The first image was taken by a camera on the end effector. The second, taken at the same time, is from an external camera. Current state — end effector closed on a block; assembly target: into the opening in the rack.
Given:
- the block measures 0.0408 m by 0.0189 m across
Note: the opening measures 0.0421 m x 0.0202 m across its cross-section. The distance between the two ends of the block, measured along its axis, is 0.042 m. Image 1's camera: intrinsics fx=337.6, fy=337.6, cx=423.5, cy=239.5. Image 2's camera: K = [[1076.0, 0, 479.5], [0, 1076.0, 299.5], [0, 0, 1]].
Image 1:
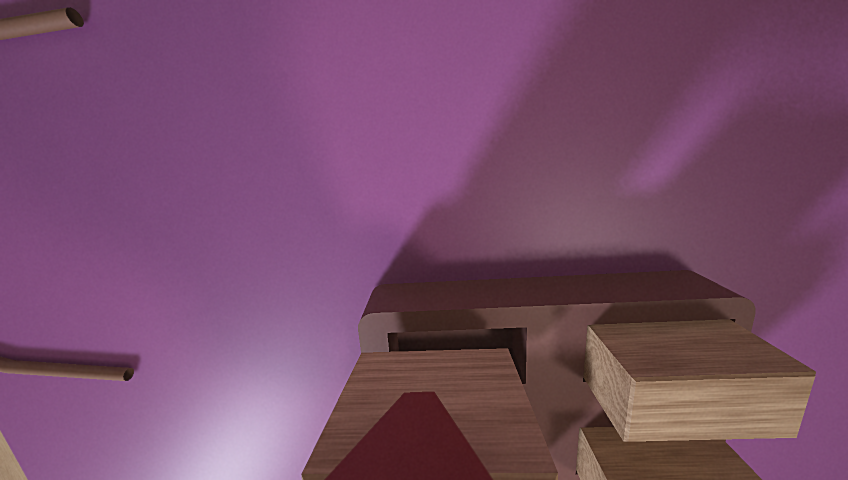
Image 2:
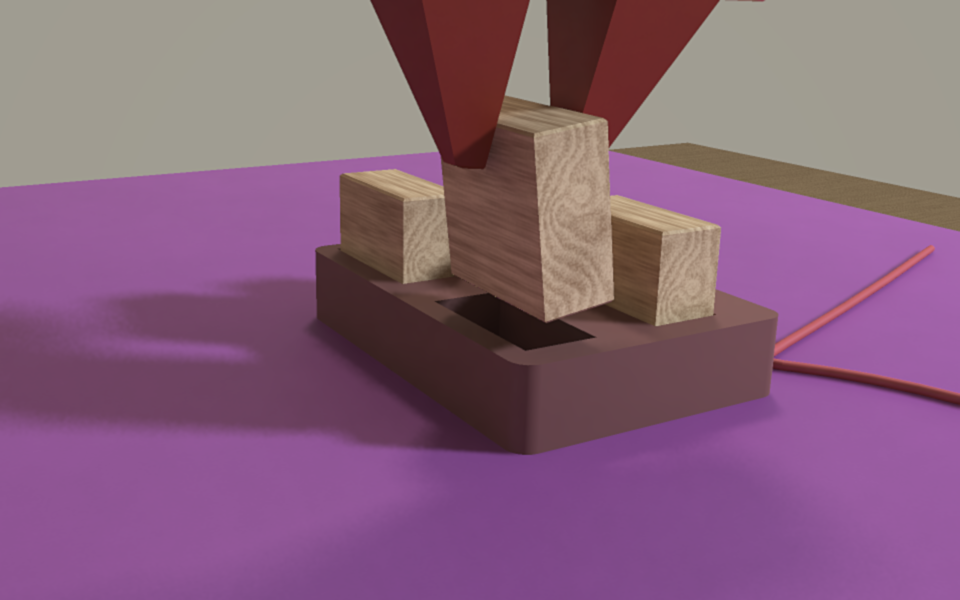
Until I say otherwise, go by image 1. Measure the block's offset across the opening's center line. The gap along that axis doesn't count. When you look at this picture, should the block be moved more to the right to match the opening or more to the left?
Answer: right
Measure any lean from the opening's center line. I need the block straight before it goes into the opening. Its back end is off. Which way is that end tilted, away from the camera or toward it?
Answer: Toward the camera.
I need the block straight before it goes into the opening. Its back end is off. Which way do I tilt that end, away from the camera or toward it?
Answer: Away from the camera.
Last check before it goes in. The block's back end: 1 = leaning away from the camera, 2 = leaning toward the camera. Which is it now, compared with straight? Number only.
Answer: 2
